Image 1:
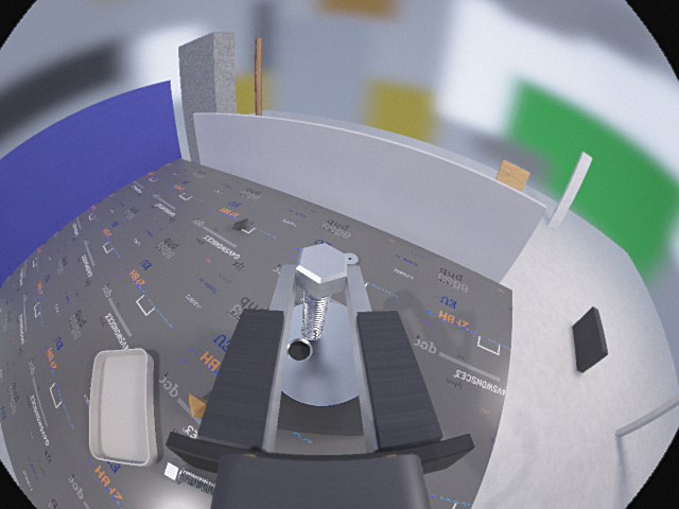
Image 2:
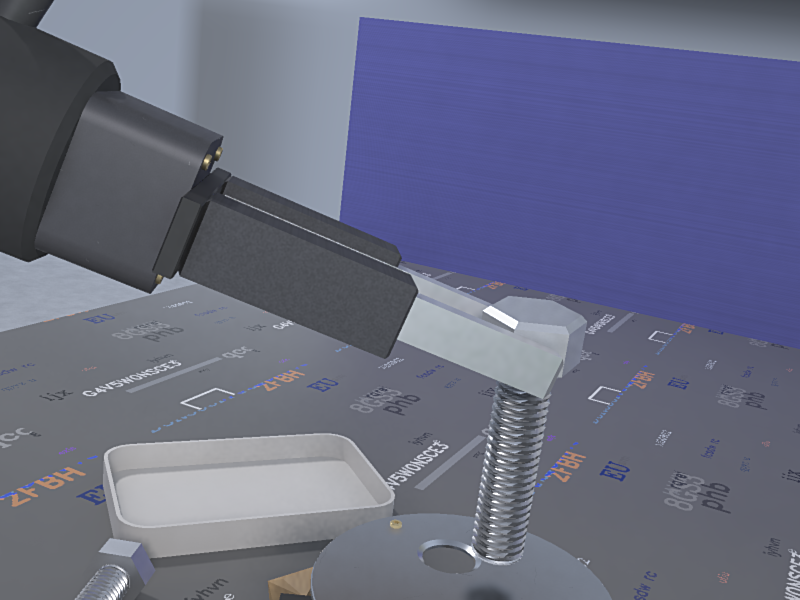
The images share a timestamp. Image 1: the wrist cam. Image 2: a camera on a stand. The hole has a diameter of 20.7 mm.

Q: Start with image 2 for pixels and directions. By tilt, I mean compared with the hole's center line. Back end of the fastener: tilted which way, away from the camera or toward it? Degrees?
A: Toward the camera, 4°
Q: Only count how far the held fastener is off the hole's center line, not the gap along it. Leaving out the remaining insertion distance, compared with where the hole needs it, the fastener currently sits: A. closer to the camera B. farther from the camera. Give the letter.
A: A
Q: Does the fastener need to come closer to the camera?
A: No.
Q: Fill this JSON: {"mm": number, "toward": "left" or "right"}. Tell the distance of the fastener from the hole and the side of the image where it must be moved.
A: {"mm": 17.2, "toward": "left"}
